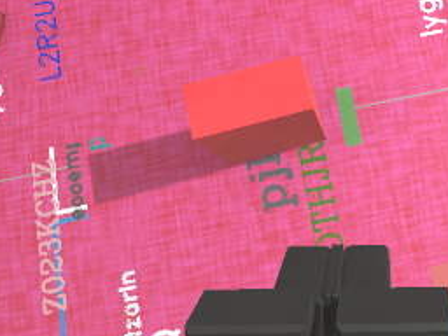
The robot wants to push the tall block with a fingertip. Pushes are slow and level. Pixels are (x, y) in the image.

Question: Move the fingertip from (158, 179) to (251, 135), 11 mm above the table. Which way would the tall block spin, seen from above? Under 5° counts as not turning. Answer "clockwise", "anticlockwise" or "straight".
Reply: straight
